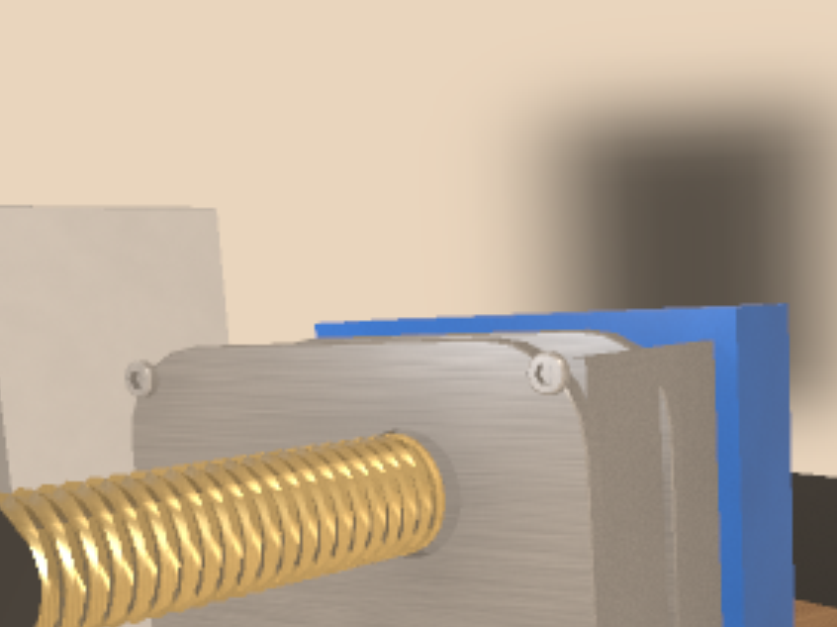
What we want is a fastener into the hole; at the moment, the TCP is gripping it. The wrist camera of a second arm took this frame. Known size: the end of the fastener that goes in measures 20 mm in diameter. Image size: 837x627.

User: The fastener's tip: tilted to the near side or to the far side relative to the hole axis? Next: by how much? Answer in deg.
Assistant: 11 degrees to the near side

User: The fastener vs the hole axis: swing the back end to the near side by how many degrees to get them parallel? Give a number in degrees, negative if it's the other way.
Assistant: 11

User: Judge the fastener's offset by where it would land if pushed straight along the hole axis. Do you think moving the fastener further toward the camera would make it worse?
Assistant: Yes

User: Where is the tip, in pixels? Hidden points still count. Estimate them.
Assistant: [405, 492]

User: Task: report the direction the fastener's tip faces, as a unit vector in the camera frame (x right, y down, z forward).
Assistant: [0.62, -0.16, 0.77]

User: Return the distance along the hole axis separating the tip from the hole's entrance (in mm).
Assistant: 3.2

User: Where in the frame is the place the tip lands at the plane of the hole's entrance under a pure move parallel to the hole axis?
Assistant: [416, 489]
